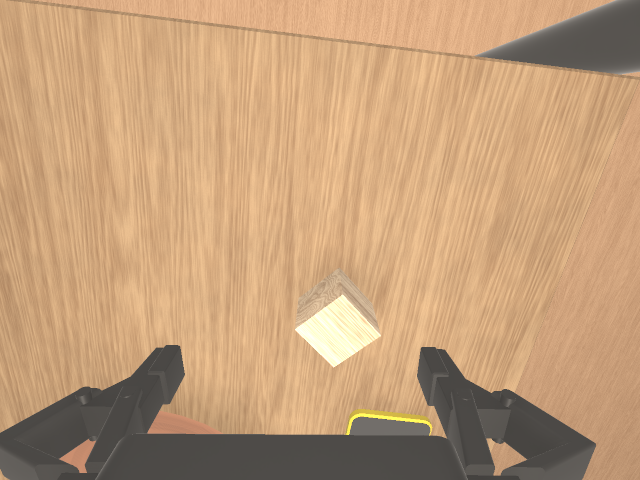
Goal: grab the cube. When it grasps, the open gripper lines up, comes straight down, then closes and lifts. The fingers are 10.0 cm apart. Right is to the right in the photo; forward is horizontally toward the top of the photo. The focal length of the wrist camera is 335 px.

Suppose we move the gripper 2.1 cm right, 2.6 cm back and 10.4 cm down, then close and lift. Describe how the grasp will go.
It slips out as the fingers close.

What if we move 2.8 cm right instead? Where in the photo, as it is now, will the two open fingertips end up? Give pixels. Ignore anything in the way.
[249, 360] and [485, 361]

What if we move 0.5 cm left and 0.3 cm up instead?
[167, 364] and [407, 366]

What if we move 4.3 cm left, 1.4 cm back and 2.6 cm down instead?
[123, 347] and [317, 348]

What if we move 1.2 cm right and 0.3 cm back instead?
[212, 366] and [445, 368]

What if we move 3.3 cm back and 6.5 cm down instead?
[229, 332] and [385, 333]

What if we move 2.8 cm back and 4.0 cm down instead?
[216, 353] and [393, 354]

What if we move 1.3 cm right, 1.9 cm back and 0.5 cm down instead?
[221, 386] and [439, 387]
